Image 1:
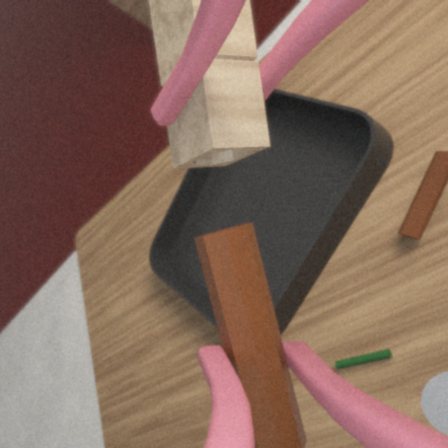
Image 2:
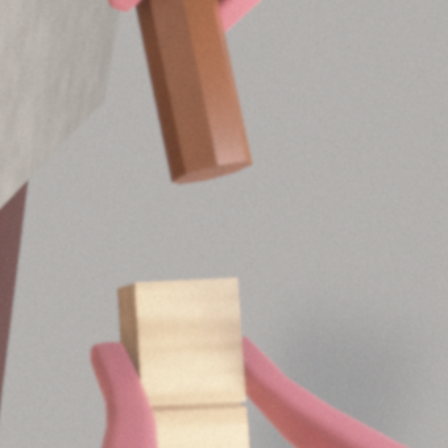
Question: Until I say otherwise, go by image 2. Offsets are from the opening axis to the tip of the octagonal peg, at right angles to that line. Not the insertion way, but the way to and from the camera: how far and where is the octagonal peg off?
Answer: 3.0 mm too close to the camera
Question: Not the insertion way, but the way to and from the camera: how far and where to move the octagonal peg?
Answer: 3.0 mm farther from the camera
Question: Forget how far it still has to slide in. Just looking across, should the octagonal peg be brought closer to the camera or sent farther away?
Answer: farther away
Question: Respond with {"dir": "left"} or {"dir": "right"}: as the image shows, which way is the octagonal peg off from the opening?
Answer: {"dir": "right"}
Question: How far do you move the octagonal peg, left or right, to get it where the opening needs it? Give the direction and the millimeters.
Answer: 7.4 mm left
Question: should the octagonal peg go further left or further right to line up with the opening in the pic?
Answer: further left
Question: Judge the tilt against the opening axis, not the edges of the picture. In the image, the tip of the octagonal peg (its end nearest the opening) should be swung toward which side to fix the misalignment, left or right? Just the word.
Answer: left
